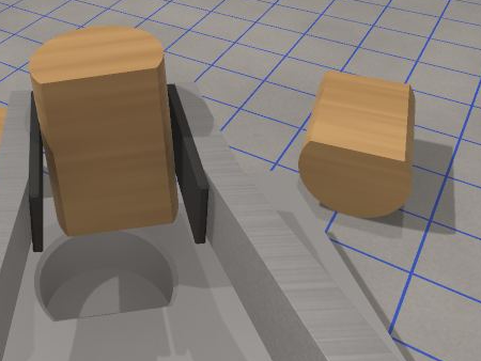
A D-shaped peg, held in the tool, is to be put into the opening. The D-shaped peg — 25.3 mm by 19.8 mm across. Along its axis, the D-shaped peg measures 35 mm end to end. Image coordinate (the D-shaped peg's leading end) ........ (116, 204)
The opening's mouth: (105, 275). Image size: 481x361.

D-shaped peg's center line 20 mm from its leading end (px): (105, 123)
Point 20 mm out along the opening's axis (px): (101, 196)
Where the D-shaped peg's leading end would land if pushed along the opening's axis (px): (118, 238)
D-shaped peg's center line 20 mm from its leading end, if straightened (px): (113, 124)
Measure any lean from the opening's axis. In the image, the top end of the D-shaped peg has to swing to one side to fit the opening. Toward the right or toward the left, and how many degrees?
Toward the right, 4°
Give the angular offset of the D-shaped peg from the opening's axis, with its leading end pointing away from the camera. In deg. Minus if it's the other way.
-1
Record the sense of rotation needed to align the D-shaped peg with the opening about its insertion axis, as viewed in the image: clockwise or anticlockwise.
anticlockwise
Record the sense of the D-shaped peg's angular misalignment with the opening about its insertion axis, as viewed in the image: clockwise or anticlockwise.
clockwise
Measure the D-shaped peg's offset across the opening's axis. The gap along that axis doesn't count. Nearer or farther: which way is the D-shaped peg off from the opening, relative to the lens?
Farther
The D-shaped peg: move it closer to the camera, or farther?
Closer
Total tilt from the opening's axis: 5°
